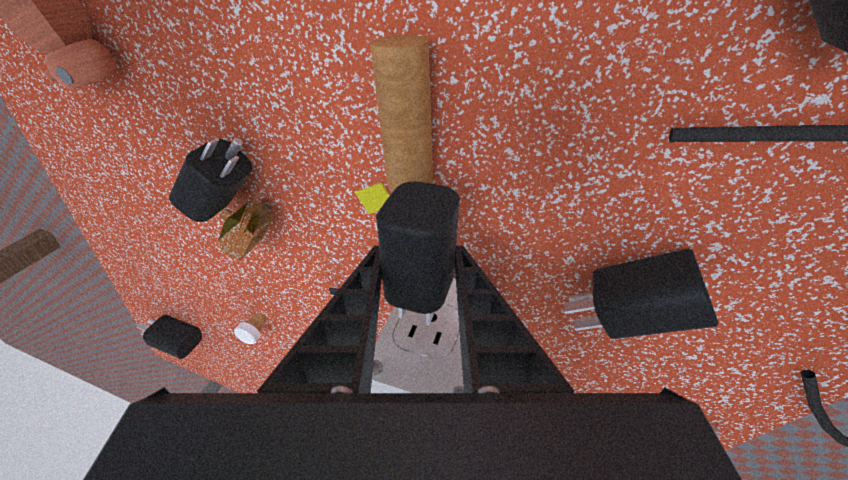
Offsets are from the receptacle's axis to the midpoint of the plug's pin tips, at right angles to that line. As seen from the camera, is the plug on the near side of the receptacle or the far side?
near

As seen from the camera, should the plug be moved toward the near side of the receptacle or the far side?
far

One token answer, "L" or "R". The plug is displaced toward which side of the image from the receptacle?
L
